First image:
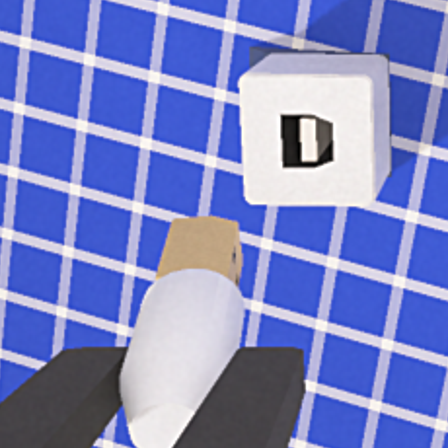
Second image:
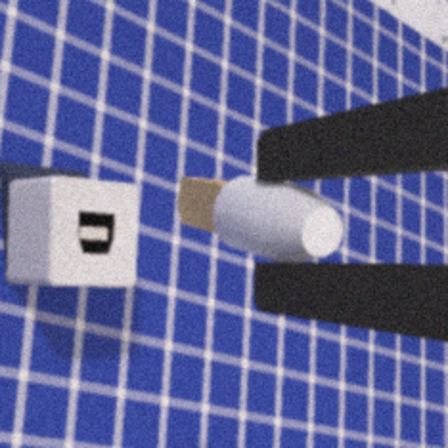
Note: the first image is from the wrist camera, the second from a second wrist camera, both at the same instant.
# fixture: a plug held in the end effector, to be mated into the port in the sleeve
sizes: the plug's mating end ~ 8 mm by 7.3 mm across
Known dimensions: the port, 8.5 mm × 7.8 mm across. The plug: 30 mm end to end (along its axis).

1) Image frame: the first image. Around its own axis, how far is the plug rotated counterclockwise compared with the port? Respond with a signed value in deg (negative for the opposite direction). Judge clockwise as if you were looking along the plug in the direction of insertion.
1
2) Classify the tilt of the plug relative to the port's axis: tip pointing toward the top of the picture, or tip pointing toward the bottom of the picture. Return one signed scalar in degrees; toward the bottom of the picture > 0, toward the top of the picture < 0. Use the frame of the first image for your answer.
-12
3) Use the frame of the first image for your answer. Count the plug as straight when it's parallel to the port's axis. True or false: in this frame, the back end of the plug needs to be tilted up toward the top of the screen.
True
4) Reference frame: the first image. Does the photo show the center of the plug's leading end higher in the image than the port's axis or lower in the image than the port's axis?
Lower
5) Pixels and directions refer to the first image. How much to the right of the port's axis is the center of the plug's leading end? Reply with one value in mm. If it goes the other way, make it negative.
-4.5
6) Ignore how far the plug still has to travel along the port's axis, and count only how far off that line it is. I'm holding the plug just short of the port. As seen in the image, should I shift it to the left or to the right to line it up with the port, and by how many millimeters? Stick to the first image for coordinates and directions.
To the right, 4.5 mm
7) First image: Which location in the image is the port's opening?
(307, 141)
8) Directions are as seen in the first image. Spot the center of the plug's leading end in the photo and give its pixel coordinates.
(209, 243)
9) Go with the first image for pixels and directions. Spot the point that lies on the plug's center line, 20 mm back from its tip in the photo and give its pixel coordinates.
(183, 355)
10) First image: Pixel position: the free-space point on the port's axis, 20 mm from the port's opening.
(269, 187)
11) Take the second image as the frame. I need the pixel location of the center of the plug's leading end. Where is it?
(199, 201)
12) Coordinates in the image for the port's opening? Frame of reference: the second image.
(96, 233)
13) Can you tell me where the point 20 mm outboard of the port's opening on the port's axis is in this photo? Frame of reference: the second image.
(169, 231)
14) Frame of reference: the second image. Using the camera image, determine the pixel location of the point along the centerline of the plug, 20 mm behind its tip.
(274, 220)
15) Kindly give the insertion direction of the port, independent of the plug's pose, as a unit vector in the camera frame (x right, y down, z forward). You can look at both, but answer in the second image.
[-0.63, -0.02, 0.77]
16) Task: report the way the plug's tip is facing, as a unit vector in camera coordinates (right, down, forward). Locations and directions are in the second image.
[-0.44, -0.20, 0.87]
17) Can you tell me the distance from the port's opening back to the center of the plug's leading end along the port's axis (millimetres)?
30.3
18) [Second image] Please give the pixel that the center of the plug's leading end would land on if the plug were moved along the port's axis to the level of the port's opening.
(82, 208)
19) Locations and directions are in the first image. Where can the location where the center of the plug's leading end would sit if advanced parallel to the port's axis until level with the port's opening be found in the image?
(278, 162)
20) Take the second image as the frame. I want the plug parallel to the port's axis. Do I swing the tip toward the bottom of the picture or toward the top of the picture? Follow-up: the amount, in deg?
10° down
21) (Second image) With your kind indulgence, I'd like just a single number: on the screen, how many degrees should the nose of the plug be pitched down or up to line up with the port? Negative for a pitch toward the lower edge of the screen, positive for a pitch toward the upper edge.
-10°
